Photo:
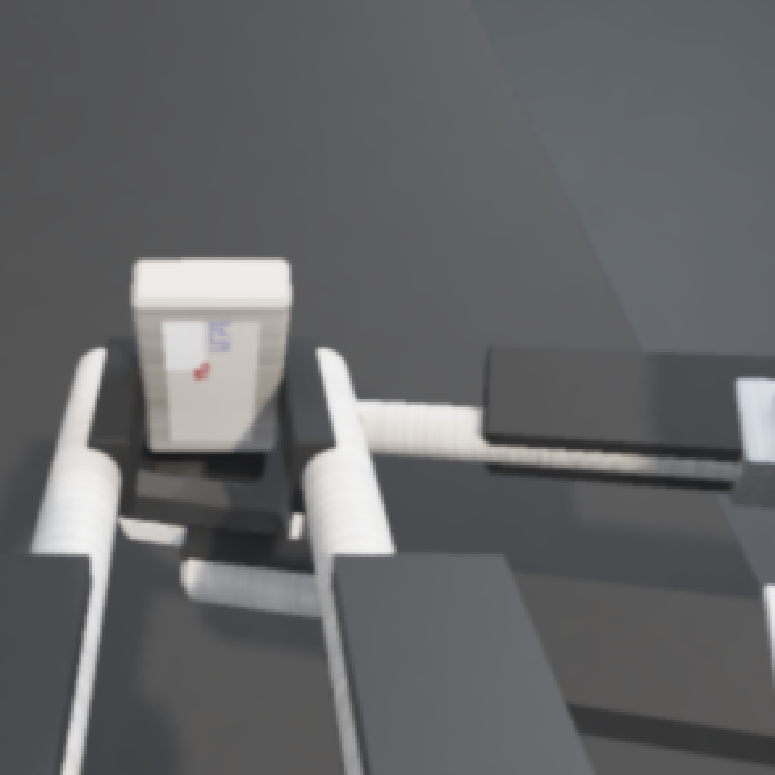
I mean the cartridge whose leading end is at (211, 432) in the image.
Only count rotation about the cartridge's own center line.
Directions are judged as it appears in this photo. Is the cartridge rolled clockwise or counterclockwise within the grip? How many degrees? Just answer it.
0°

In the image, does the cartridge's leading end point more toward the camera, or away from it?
Away
